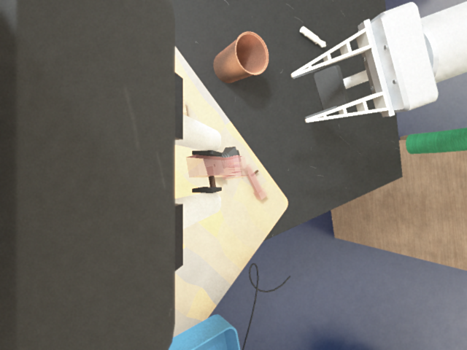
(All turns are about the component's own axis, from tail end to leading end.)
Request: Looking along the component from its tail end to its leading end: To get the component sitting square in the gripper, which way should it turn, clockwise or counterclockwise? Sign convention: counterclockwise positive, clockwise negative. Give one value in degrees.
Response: -11.6

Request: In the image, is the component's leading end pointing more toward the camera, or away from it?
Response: away

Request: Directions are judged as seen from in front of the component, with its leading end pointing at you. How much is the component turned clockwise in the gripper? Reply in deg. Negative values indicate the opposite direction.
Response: 11.6
